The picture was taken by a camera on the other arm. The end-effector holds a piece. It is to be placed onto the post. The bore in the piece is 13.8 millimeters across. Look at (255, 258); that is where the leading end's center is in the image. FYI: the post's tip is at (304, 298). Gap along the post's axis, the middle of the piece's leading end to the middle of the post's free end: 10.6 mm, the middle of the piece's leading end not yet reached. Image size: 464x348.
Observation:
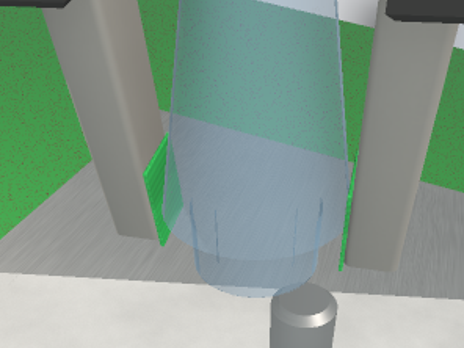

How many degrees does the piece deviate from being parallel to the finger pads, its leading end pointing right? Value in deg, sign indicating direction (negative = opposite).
-1
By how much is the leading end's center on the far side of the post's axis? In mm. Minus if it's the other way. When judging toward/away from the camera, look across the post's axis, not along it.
-1.7
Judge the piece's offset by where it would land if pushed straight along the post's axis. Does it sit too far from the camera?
No.
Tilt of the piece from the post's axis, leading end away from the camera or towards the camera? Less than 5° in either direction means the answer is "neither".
neither
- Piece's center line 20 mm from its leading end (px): (256, 154)
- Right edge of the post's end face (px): (330, 299)
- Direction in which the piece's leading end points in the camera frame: [0.02, 0.73, 0.68]
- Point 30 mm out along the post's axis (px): (316, 153)
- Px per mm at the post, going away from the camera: 3.4
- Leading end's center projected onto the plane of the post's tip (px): (255, 302)
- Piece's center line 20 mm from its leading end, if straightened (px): (255, 154)
